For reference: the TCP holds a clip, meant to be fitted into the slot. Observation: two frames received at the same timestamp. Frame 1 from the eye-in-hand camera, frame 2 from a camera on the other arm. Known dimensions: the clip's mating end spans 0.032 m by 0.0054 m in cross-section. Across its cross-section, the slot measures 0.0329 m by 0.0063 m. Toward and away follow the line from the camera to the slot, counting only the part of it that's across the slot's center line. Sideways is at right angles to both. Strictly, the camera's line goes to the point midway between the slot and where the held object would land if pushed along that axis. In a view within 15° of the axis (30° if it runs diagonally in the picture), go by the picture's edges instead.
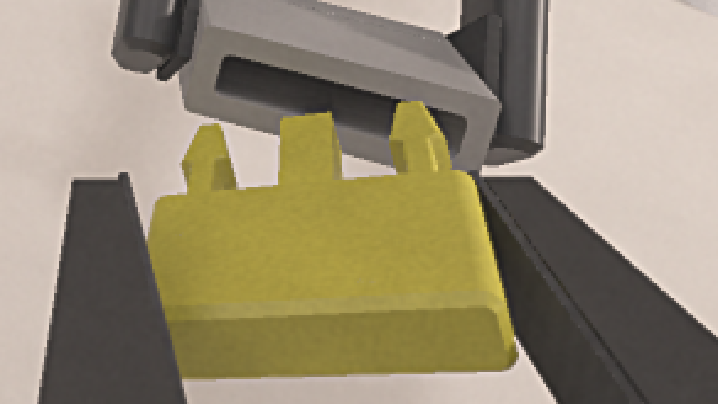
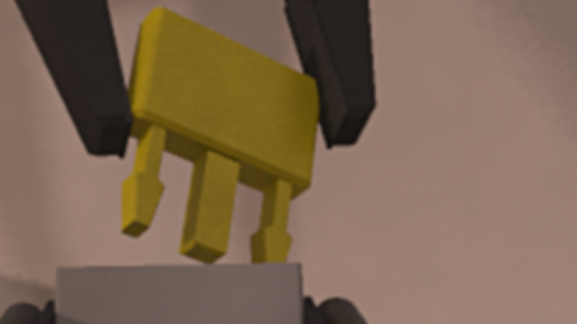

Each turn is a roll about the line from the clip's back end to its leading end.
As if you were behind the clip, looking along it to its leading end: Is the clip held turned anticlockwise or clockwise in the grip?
Anticlockwise
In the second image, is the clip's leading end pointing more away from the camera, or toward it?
Toward
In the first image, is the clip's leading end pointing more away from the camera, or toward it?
Away
